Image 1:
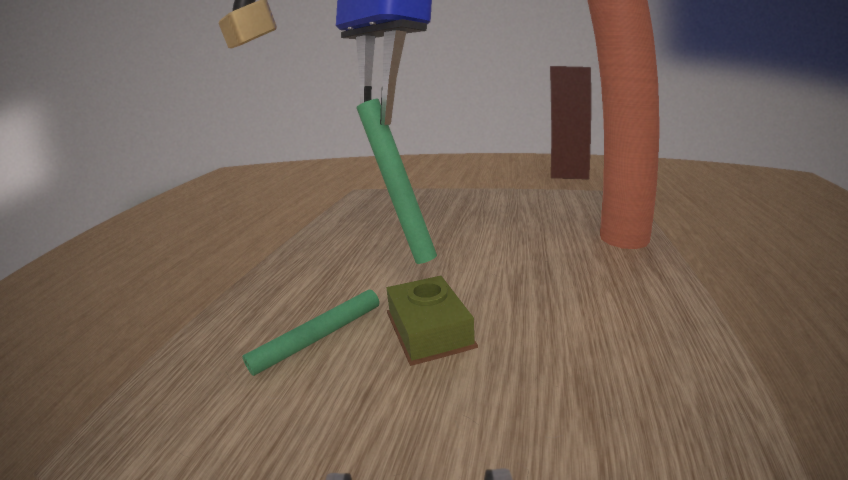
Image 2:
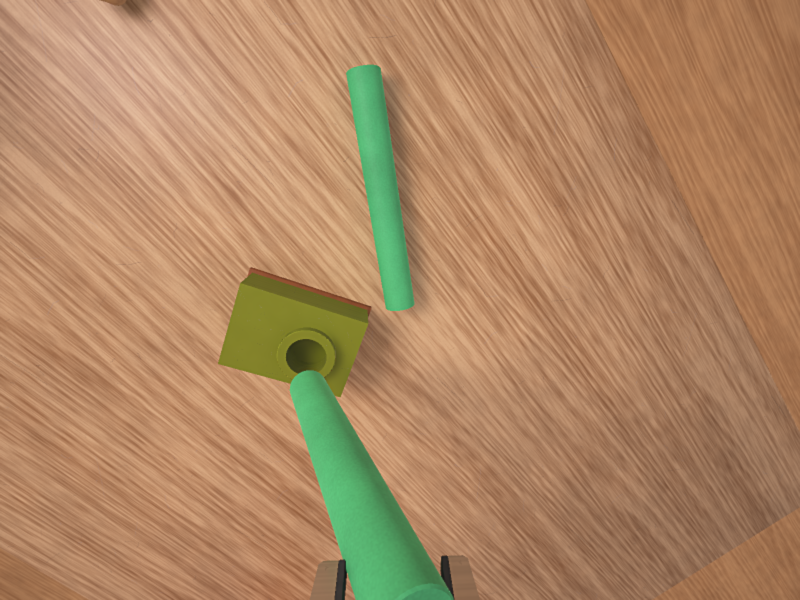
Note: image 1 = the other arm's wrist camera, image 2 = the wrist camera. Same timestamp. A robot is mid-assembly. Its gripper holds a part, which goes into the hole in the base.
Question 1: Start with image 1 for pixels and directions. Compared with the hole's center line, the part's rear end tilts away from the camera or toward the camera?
away
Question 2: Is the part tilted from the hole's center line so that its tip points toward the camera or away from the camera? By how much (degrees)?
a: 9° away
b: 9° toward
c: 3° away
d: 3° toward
b
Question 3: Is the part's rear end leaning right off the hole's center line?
no
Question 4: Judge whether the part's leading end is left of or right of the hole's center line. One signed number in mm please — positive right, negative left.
1.5
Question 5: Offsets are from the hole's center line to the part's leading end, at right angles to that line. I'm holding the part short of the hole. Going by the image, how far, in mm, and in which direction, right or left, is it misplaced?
1.5 mm, right
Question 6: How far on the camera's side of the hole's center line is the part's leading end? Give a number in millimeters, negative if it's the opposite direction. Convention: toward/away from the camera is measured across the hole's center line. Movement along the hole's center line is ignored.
-6.3
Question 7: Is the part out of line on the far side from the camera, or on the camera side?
On the far side from the camera, 6.3 mm.
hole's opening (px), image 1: (427,290)
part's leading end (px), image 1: (426,258)
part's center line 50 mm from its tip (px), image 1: (405,204)
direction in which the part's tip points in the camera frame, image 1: [0.34, 0.91, 0.23]
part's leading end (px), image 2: (308,387)
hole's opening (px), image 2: (306,357)
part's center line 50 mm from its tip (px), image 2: (327,430)
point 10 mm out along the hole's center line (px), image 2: (304,365)
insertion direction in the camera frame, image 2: [-0.10, -0.30, 0.95]
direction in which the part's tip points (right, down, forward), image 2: [-0.38, -0.16, 0.91]
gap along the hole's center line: 27.5 mm
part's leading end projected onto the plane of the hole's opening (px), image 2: (313,364)
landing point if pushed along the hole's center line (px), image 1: (428,286)
